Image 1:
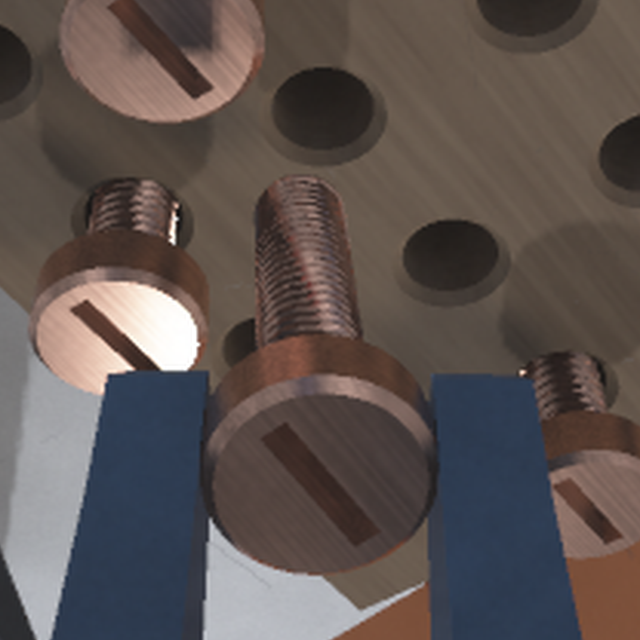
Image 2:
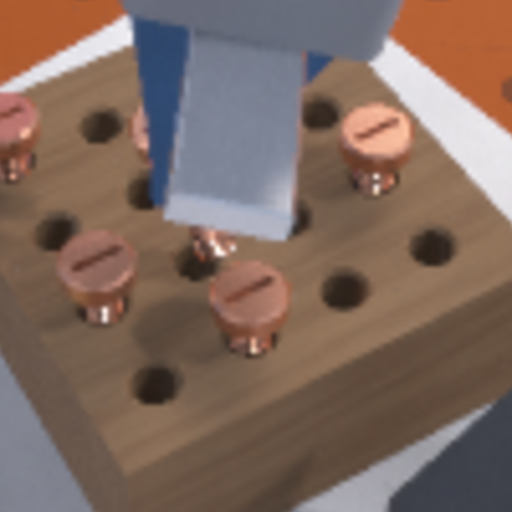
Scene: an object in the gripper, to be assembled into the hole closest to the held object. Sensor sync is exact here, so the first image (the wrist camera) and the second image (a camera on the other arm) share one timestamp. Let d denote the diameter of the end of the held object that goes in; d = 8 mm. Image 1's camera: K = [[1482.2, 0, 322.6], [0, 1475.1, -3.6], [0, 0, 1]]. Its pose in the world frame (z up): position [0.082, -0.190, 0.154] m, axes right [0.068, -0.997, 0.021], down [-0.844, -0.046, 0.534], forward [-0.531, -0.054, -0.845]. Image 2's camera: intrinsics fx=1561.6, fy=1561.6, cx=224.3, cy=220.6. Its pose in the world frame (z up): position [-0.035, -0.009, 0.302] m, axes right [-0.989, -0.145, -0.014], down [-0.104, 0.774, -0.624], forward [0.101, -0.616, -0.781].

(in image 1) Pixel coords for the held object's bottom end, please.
[299, 213]

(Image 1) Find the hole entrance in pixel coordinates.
[323, 116]

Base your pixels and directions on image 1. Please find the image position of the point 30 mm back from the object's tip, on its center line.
[316, 421]

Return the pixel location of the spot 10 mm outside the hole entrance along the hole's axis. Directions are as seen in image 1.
[325, 188]

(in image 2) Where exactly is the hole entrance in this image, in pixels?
[195, 259]

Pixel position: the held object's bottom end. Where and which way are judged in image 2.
[216, 245]

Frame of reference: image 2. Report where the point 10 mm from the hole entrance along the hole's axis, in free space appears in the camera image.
[194, 229]

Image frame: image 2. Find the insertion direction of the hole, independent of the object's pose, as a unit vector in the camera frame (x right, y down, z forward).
[0.01, 0.62, 0.78]

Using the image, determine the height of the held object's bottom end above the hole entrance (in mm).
7.7 mm

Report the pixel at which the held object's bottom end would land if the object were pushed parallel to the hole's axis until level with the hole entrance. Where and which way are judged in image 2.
[217, 269]

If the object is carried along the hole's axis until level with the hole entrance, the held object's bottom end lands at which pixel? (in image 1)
[299, 157]

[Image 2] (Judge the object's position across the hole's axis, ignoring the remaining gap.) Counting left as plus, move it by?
4.3 mm

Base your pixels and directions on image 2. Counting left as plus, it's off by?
-4.3 mm

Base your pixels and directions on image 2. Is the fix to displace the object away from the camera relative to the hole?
Yes

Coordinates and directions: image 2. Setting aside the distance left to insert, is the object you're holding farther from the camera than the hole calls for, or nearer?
Nearer

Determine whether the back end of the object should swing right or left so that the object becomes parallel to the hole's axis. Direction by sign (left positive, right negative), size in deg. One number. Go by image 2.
-13

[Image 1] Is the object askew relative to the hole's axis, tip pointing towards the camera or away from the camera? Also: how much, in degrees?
Away, 13°

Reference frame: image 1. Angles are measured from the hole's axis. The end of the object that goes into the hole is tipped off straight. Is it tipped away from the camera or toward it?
away
